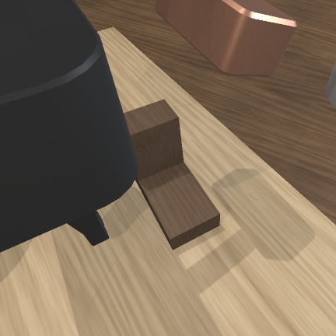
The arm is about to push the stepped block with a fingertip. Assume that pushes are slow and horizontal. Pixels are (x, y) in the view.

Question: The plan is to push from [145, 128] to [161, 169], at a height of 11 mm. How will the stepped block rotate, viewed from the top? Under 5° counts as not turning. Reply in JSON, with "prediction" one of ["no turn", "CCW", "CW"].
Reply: {"prediction": "no turn"}
